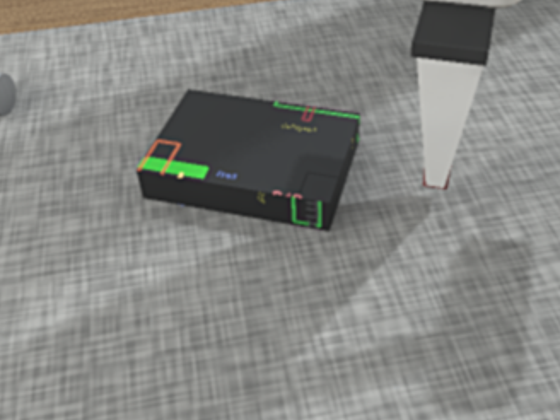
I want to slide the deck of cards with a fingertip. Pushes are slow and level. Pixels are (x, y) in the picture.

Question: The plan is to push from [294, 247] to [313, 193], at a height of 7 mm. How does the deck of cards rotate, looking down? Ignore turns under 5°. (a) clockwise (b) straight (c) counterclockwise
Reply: c

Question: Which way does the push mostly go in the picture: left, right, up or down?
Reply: up
